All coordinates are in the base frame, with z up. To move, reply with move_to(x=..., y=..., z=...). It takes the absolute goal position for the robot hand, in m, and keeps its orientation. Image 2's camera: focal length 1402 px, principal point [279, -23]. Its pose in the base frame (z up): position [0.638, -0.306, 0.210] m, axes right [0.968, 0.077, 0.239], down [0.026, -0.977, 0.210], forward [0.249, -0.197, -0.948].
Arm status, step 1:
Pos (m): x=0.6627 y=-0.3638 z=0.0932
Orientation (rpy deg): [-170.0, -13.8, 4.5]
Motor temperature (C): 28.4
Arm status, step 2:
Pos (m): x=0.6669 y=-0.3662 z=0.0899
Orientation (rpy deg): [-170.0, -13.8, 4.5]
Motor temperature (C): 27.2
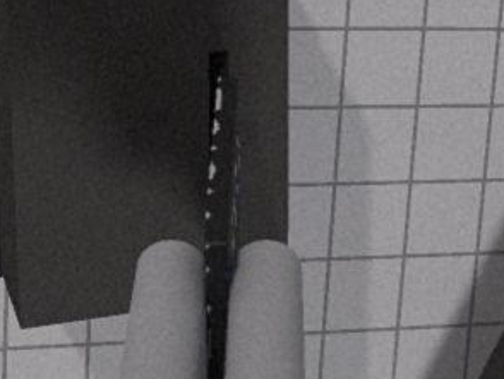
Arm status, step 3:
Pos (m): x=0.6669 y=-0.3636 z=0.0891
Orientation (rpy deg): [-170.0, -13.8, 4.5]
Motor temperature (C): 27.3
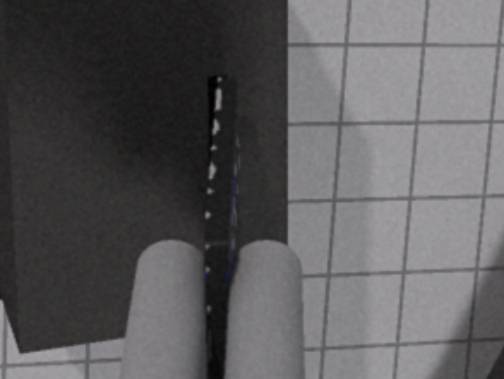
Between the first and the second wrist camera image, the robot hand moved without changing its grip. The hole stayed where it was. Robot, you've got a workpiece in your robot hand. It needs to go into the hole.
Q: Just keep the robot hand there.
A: move_to(x=0.6669, y=-0.3636, z=0.0891)

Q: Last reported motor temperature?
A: 27.3 C

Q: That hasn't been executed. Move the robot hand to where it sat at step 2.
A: move_to(x=0.6669, y=-0.3662, z=0.0899)
